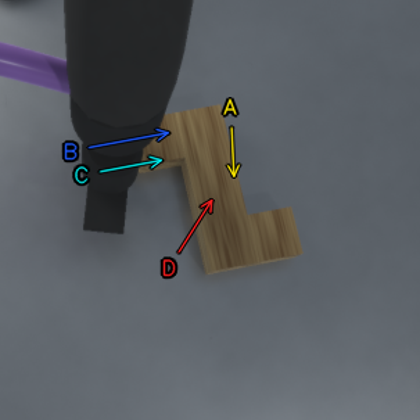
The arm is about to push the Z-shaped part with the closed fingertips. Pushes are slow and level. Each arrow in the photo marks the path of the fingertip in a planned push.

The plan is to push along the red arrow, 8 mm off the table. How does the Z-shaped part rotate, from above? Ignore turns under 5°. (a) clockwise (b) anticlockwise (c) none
b
